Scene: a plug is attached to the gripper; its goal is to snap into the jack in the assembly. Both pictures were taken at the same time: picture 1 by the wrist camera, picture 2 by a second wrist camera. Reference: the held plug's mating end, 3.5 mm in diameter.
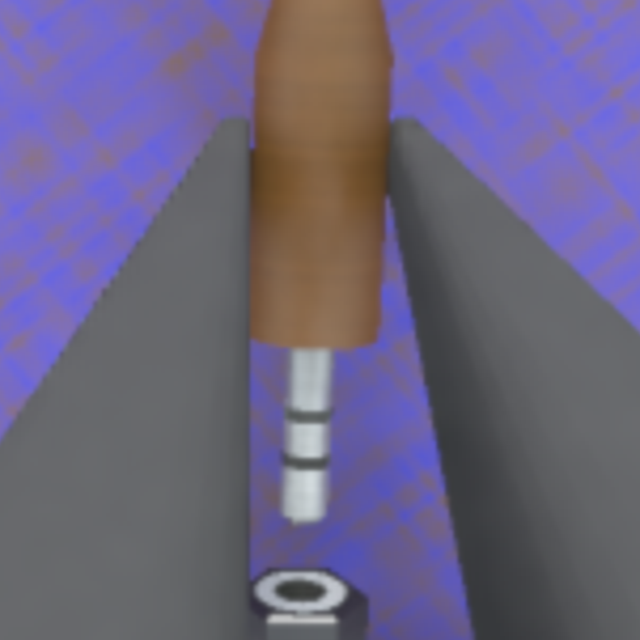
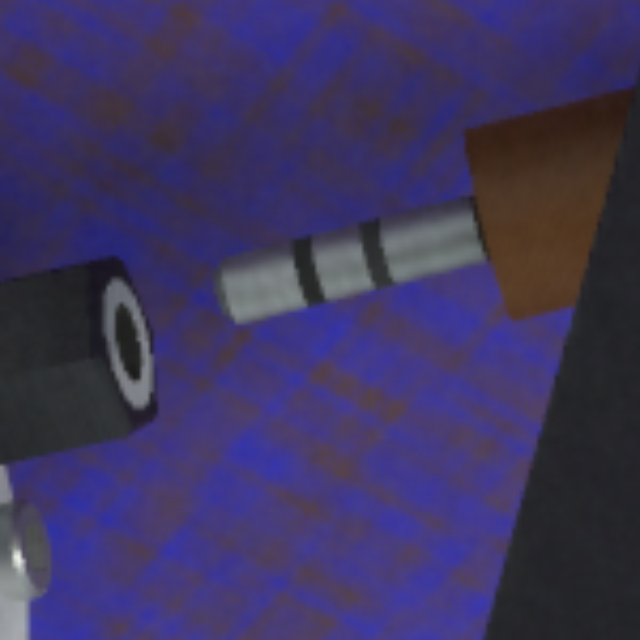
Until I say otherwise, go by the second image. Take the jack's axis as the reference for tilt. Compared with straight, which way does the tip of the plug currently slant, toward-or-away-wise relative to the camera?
Toward the camera
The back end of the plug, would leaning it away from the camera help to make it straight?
No
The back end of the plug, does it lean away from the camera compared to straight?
Yes
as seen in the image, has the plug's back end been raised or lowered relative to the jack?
it's been raised.
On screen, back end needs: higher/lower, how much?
Lower, 2°
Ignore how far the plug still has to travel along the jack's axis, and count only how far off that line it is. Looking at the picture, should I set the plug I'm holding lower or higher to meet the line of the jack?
lower
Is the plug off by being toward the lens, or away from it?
Away from the lens, 2 mm.
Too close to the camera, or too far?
Too far.
